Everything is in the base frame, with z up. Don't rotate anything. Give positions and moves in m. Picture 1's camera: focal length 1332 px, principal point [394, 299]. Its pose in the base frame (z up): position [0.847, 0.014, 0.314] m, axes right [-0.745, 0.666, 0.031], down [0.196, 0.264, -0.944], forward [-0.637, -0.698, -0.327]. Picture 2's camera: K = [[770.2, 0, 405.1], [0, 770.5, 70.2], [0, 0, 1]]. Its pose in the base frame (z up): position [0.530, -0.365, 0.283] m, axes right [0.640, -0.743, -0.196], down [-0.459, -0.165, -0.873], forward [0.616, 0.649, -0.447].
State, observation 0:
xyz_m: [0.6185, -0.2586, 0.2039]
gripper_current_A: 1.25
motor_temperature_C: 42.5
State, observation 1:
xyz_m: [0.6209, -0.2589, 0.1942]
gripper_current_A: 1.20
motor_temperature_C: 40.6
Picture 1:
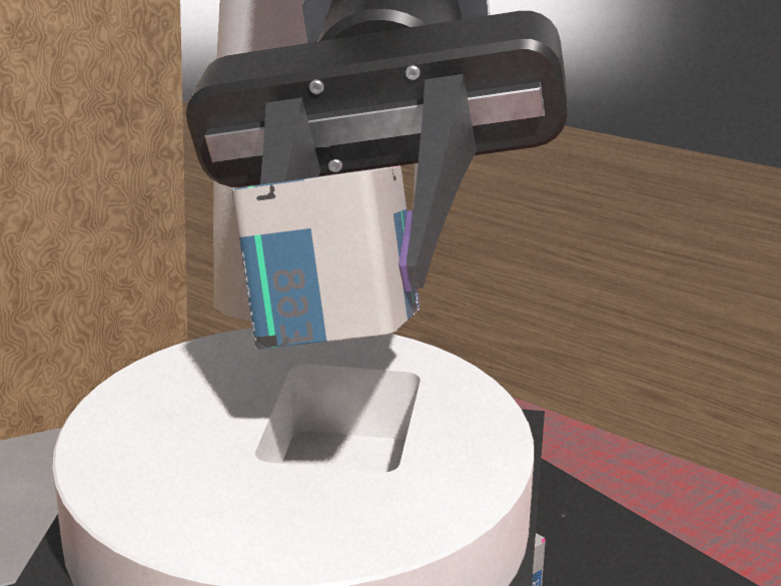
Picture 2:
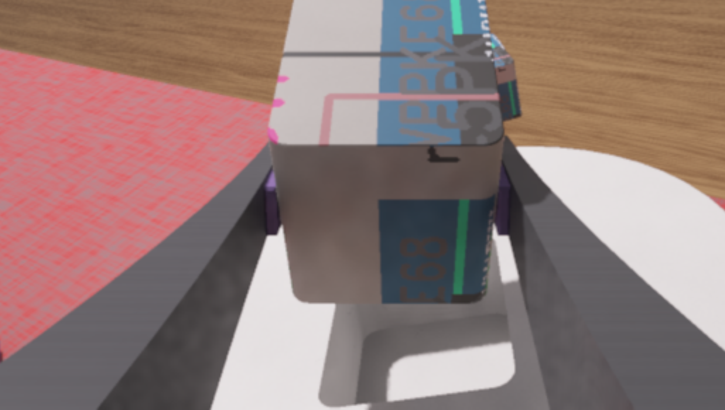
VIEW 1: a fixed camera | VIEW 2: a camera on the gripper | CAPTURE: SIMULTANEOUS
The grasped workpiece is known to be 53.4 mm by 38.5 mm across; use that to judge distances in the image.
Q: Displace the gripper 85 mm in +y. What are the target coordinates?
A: [0.6209, -0.1739, 0.1942]

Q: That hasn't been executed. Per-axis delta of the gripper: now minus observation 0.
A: [0.0024, -0.0003, -0.0097]
